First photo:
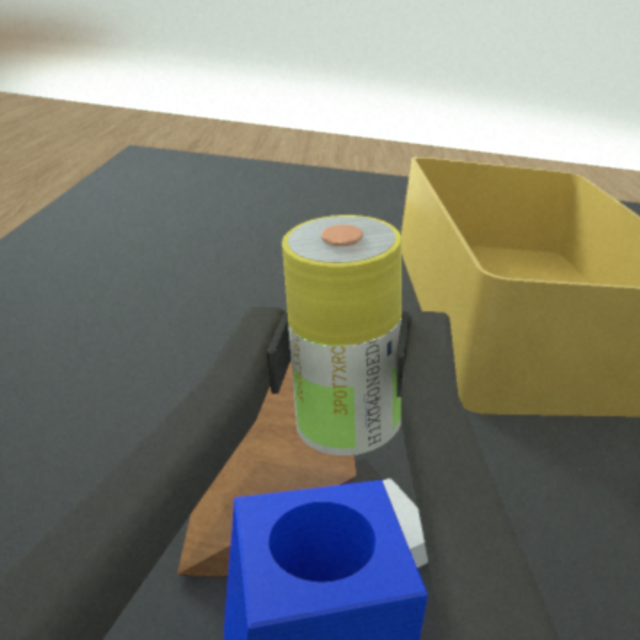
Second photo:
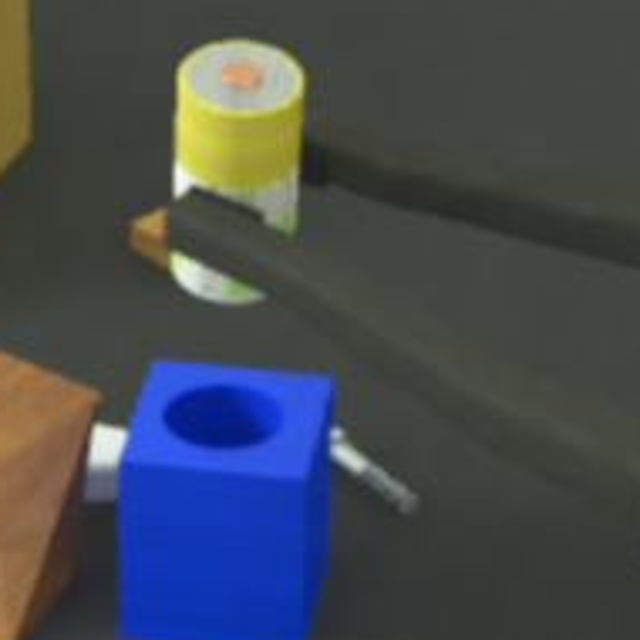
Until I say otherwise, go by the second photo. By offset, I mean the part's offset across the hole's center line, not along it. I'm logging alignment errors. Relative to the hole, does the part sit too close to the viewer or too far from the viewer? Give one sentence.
It sits too far from the viewer.

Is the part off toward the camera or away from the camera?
away from the camera

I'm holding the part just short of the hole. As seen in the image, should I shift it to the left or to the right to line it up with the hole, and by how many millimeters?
To the left, 1 mm

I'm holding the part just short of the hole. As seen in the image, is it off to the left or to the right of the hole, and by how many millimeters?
To the right, 1 mm

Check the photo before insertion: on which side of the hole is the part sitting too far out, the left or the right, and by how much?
The right, 1 mm

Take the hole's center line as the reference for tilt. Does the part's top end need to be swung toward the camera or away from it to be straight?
The top end needs to be swung away from the camera.

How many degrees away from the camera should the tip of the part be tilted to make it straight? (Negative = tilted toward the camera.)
-10°

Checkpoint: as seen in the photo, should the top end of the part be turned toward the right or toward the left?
left

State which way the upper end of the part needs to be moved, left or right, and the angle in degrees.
Left, 2 degrees
